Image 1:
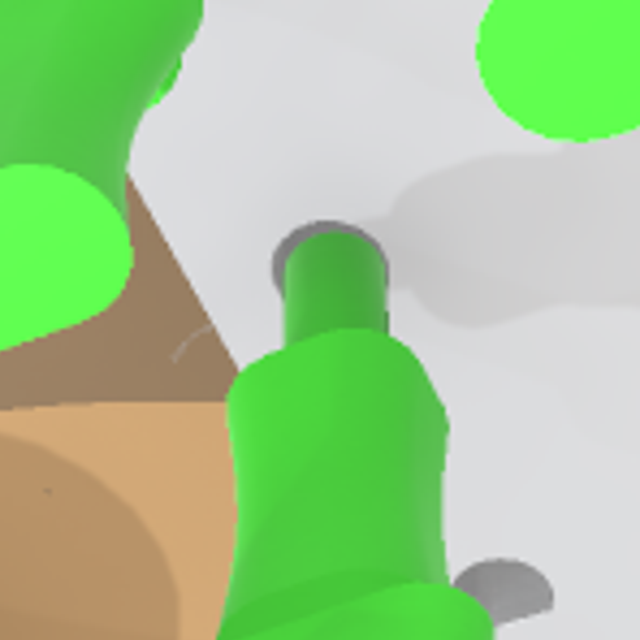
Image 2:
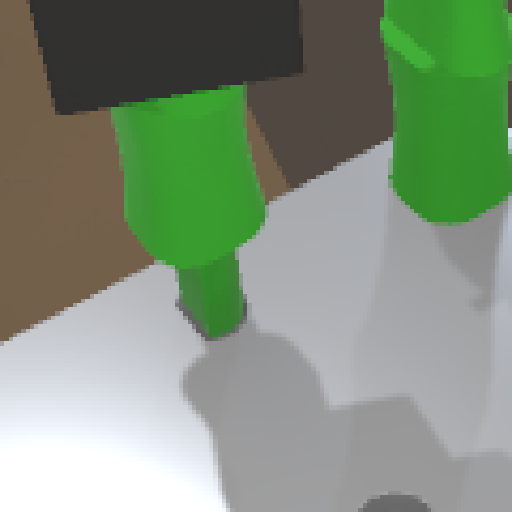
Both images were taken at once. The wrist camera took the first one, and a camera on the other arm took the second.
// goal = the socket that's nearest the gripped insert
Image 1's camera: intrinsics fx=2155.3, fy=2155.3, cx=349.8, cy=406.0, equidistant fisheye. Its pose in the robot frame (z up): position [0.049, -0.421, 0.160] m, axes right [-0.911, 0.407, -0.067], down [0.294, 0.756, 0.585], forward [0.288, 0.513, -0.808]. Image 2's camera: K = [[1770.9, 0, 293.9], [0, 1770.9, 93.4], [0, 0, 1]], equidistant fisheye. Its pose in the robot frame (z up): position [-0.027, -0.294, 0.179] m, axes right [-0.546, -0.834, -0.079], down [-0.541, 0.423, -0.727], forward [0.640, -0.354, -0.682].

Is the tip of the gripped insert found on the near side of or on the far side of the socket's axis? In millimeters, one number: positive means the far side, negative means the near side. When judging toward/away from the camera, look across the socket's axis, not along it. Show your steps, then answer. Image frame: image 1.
Image 1: tip at (334, 273), socket at (330, 272)
Image 2: tip at (212, 310), socket at (210, 310)
Let g be the gap along the axis, d the offset away from image 1's camera, and s the offset to the right in image 1
s ≈ 0.4 mm
In image 1 it looks 0.0 mm out along the axis: 0.54 g + 0.84 d = 0.0
In image 2 it looks 0.2 mm across the axis (right is positive): -0.99 d - 0.13 s = 0.2
Solving: g = 0.4 mm, d = -0.3 mm
Final answer: -0.3

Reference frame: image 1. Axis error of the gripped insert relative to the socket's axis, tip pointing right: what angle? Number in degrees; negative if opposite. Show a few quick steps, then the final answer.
Tip at (334, 273)
30 mm back along its center line: (340, 528)
If it were straight, that would be at (300, 529)
The difference has a component of 39.9 px right
At about 15.95 px/mm, that's 39.9 / 15.95 = 2.5 mm
Its tail end leans asin(2.5 / 30) = 5° that way, so its tip points left
Final answer: -5

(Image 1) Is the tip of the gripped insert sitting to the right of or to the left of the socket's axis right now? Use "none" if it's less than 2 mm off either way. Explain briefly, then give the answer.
Tip at (334, 273), socket at (330, 272)
Gap along the axis ≈ 0.4 mm
Pushed straight in, it lands at (335, 270)
Its miss has a component of 4.9 px right
Scale that way ≈ 13.48 px/mm
Offset = 4.9 / 13.48 = 0.4 mm
Final answer: none
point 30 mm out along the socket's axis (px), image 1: (294, 527)
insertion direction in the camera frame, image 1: [0.07, -0.59, 0.81]
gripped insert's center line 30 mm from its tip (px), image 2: (183, 139)
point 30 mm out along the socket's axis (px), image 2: (177, 122)
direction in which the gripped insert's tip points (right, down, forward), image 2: [0.06, 0.67, 0.74]
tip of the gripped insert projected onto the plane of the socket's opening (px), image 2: (212, 313)
